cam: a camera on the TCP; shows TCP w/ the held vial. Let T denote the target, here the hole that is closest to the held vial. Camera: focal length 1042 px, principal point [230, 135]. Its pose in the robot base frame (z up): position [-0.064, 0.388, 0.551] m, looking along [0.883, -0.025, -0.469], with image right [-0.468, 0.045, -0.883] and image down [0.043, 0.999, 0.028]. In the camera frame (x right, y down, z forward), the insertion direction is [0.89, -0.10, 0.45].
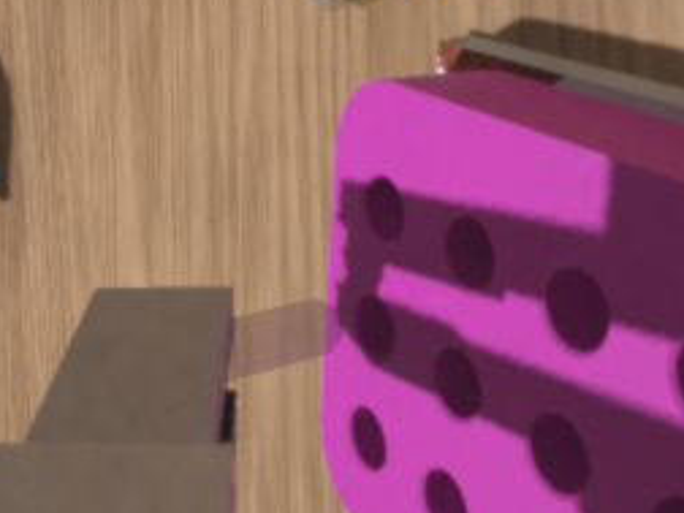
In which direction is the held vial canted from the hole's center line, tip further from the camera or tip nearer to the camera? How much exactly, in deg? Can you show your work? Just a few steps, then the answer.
Tip at [336, 321]
10 mm back along its center line: [277, 337]
If it were straight, that would be at [277, 334]
The difference has a component of 0.6 px further from the camera
At about 3.27 px/mm, that's 0.6 / 3.27 = 0.2 mm
Its back end leans asin(0.2 / 10) = 1° that way, so its tip points nearer to the camera
Answer: 1 degree nearer
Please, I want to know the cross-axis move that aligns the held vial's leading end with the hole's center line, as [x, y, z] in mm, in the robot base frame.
[-4.1, 1.0, 0.0]
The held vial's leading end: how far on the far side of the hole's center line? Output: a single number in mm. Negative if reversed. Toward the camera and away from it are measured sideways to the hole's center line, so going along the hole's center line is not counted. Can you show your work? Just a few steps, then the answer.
Tip at [336, 321], hole at [373, 327]
Gap along the axis ≈ 3.5 mm
Pushed straight in, it lands at [356, 317]
Its miss has a component of 13.7 px further from the camera
Scale that way ≈ 3.69 px/mm
Offset = 13.7 / 3.69 = 3.7 mm
Answer: 3.7
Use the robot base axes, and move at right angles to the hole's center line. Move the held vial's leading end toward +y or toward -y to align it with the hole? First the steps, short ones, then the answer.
Move toward the bottom of the picture ≈ 1.9 mm, along [-0.23, 0.97, -0.07]
Move further from the camera ≈ -3.7 mm, along [0.97, 0.23, -0.04]
y: 1.9 × 0.97 + -3.7 × 0.23 = 1.0 mm
Answer: +y
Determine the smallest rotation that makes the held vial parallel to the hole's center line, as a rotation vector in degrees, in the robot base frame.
[2, -1, 0]
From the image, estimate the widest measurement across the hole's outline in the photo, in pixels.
67
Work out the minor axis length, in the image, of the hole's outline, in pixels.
35
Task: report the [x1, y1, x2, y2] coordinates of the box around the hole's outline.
[354, 294, 393, 360]
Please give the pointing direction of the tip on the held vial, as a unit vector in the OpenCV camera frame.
[0.89, -0.14, 0.44]
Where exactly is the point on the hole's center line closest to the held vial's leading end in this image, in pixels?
[352, 332]
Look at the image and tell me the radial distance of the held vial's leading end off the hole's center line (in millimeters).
4.2
